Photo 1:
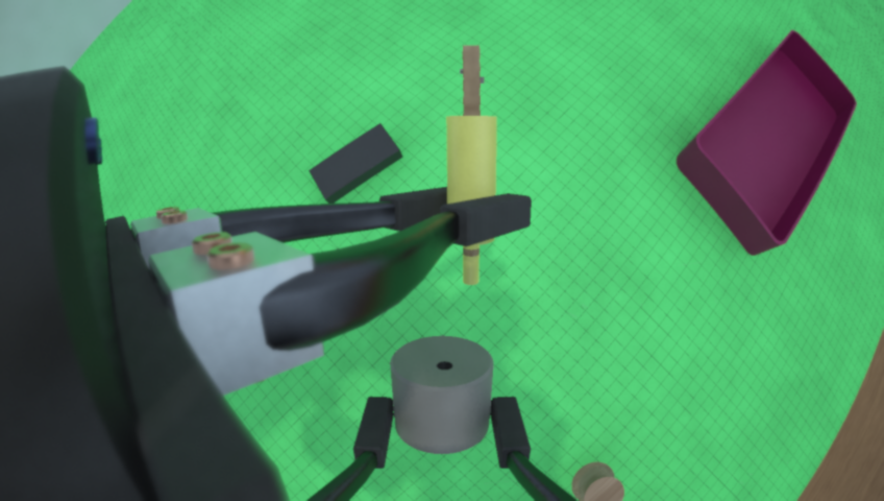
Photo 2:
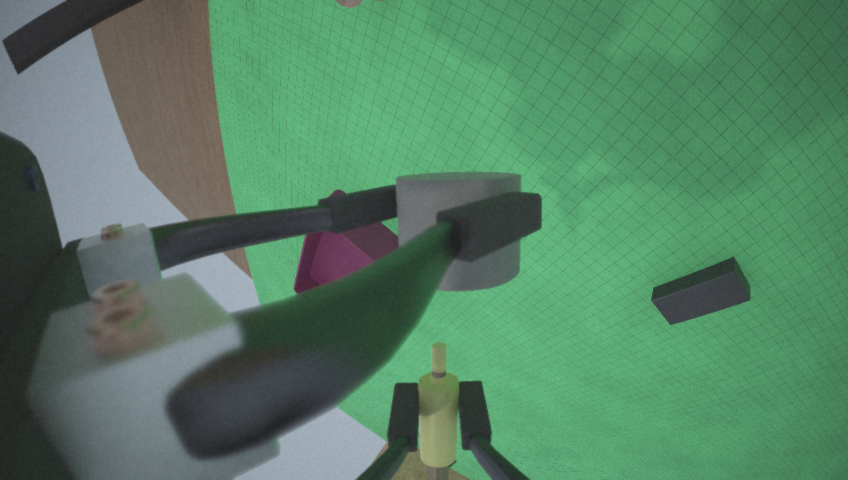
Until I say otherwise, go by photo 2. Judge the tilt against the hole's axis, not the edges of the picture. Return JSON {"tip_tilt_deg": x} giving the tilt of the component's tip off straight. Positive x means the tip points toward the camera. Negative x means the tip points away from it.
{"tip_tilt_deg": -2}
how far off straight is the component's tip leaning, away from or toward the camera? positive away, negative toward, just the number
+2°
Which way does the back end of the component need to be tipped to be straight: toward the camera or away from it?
The back end needs to be tipped away from the camera.
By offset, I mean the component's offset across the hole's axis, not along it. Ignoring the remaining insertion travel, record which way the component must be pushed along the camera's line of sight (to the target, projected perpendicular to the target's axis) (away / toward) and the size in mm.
Toward, 7.9 mm
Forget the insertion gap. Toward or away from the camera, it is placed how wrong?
Too far away from the camera
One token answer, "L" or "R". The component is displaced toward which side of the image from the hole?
L
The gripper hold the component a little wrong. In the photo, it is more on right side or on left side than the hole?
Left side
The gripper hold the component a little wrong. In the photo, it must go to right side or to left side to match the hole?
Right side
